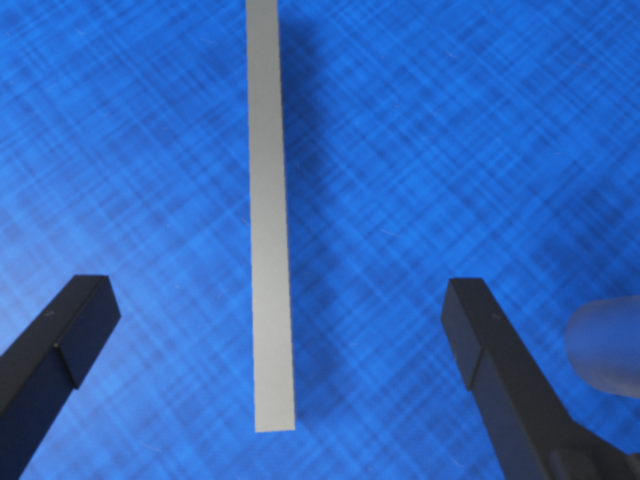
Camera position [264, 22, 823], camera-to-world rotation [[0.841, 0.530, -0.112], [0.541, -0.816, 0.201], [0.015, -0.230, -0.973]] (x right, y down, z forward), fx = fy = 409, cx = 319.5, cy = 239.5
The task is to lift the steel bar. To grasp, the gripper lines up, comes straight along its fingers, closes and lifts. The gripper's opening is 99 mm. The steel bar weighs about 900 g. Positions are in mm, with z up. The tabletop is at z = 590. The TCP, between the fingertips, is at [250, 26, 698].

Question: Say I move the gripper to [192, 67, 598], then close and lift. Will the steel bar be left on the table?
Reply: No

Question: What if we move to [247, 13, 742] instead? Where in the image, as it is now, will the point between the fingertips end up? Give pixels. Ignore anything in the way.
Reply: [211, 325]

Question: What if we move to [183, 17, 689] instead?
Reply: [103, 214]

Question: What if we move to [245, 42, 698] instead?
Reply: [296, 247]

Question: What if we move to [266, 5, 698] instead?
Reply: [284, 390]

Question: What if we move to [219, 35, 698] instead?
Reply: [214, 222]

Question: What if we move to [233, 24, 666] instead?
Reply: [247, 287]

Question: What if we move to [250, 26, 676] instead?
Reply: [285, 303]

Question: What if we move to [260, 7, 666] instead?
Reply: [280, 365]
